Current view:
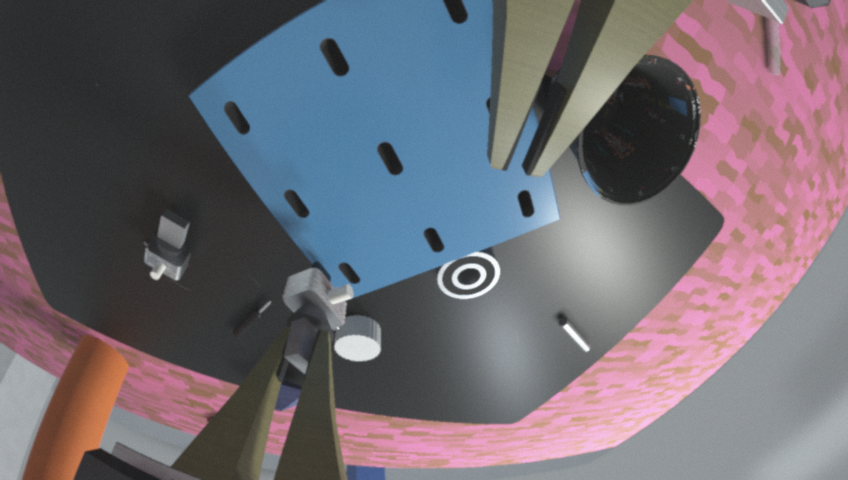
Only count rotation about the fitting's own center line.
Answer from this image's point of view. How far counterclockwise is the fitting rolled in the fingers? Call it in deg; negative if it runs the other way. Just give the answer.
24
